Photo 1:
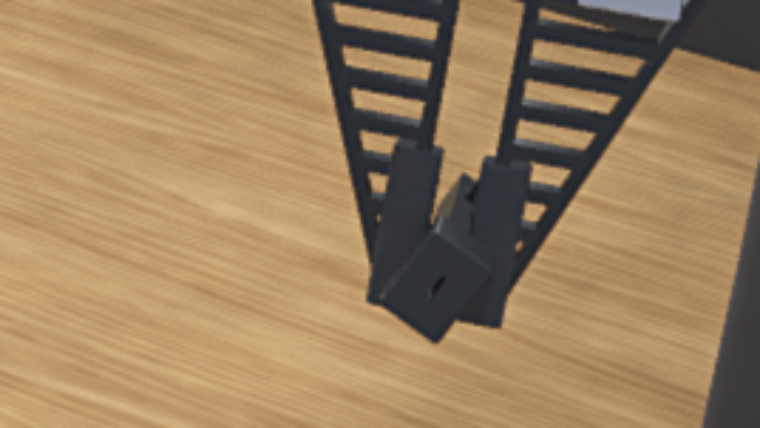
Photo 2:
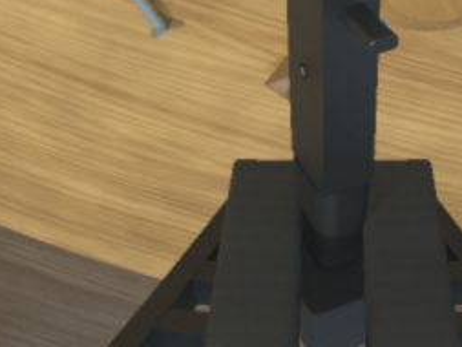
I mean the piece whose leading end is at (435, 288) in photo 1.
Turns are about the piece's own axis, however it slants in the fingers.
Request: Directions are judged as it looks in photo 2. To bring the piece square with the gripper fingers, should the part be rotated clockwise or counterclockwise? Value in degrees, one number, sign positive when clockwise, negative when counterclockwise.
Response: 25.6

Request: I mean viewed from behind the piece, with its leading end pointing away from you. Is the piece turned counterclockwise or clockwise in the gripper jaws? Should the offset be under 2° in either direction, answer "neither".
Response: Counterclockwise

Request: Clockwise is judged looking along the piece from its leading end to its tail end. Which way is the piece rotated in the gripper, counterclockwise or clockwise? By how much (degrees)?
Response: 25.6° clockwise
